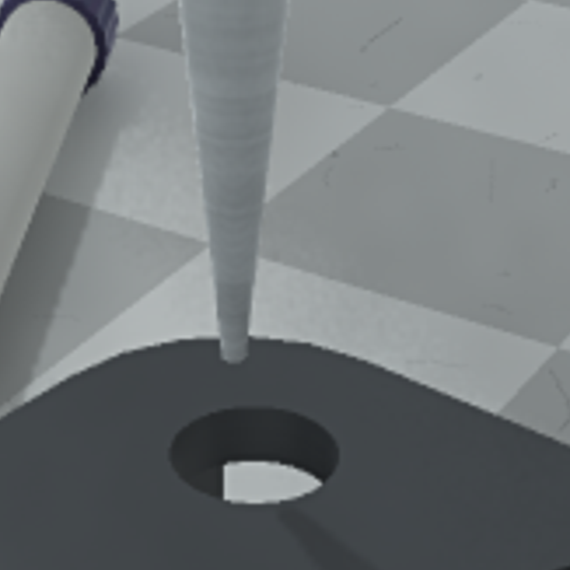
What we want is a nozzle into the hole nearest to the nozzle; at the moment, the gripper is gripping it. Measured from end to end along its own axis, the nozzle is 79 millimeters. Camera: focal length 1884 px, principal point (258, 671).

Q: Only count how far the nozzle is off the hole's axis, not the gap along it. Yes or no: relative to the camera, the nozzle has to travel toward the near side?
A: No
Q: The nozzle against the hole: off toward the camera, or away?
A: toward the camera
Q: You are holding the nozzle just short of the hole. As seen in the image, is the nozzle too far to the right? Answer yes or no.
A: No
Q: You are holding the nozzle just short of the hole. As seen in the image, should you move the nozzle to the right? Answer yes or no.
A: Yes
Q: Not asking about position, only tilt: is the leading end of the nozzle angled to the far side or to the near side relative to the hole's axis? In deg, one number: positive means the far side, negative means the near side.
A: 0
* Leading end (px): (233, 355)
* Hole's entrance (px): (254, 453)
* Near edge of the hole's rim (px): (254, 503)
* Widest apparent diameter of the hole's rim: 170 px
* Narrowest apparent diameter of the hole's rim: 96 px
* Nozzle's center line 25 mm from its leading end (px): (233, 63)
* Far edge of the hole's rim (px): (254, 406)
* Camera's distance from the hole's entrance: 16.4 cm
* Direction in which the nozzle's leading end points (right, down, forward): [-0.01, 0.76, 0.65]
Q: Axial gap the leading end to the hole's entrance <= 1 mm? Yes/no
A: No
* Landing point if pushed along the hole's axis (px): (233, 459)
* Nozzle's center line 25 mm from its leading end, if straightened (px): (234, 63)
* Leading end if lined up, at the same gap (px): (255, 349)
